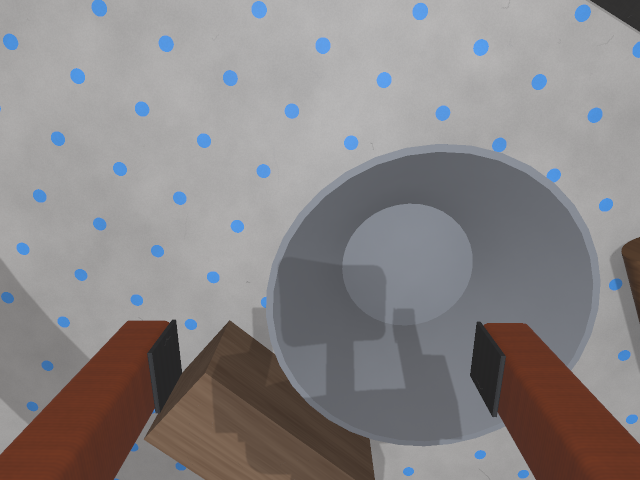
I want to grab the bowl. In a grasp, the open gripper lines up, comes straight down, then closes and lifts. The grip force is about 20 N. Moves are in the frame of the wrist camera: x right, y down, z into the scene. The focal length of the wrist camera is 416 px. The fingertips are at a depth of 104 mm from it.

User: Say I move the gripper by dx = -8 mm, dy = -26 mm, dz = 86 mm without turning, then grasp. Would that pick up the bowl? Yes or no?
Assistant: No

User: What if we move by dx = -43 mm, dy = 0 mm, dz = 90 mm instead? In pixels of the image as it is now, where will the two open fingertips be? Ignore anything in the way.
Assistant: [153, 297] and [309, 298]

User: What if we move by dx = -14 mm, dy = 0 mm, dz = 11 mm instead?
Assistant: [143, 336] and [408, 338]
